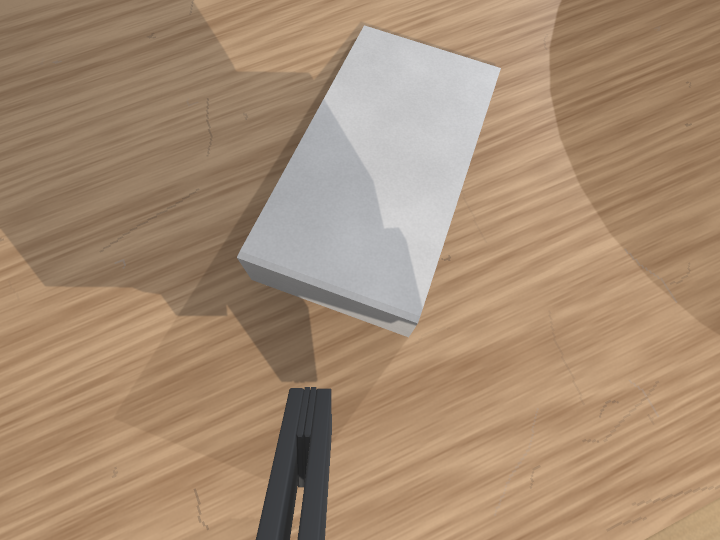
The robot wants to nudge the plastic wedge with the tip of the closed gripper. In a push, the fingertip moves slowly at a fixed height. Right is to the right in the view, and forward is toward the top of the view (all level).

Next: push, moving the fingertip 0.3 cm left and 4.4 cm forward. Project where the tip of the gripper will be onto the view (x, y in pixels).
(306, 250)

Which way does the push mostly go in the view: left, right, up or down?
up

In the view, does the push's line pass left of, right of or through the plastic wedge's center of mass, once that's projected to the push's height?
Left of it

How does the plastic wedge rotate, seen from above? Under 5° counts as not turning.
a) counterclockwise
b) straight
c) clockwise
c

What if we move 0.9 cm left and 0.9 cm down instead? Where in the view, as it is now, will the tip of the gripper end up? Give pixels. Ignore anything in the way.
(279, 411)

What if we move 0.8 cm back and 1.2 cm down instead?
(313, 443)

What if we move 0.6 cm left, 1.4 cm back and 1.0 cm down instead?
(288, 465)

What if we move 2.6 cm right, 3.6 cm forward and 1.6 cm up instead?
(415, 257)
